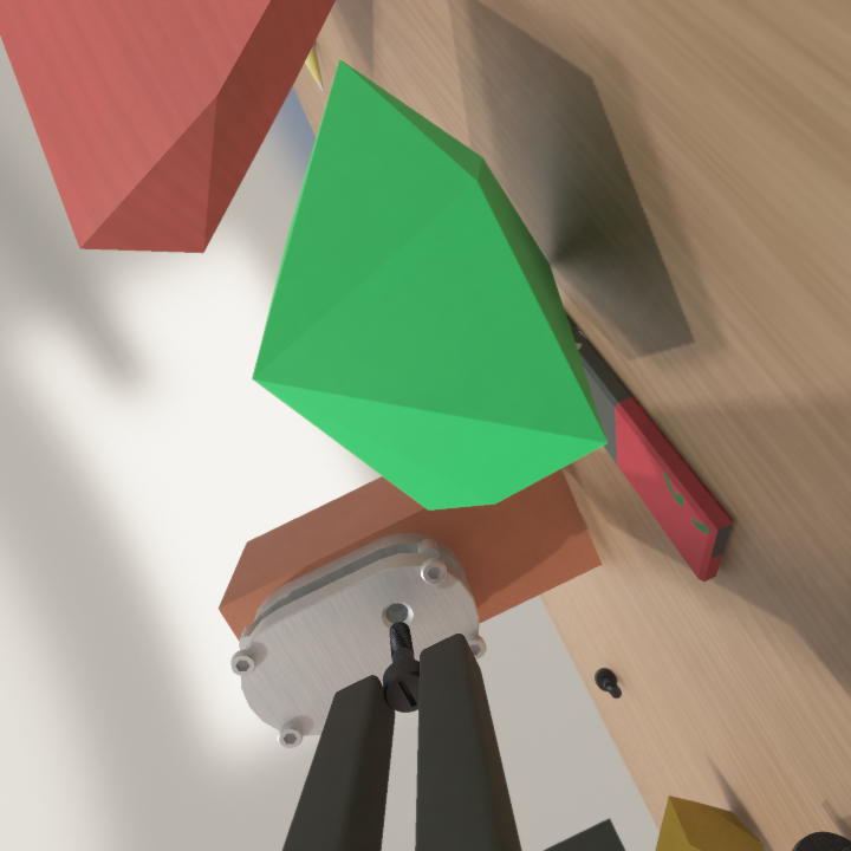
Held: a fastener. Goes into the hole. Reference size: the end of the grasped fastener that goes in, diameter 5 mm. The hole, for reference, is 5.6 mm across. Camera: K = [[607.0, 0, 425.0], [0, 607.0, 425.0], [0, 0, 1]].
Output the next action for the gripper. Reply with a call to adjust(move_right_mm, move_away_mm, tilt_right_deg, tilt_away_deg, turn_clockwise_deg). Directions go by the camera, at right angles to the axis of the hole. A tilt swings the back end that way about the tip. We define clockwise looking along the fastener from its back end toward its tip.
adjust(-0.1, 0.2, 0, 0, 0)
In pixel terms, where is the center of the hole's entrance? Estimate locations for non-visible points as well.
(397, 615)
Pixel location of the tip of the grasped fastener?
(399, 630)
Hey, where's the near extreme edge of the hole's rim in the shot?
(396, 605)
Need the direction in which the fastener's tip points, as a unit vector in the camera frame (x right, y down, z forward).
[-0.11, -0.23, 0.97]
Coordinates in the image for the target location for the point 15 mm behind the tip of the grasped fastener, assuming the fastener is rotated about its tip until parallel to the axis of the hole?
(404, 671)
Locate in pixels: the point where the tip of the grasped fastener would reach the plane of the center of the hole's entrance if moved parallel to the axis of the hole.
(397, 614)
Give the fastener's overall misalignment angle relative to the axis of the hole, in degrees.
0
